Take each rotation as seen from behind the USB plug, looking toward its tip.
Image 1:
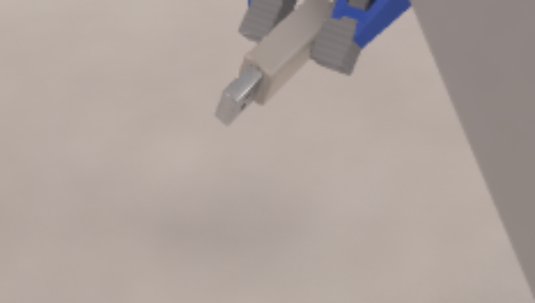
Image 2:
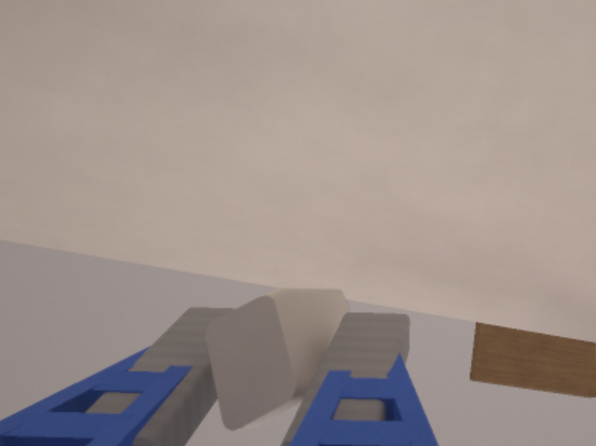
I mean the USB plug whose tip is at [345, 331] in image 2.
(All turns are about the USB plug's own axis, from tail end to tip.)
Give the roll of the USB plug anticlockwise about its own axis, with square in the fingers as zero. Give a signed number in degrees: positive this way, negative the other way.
28
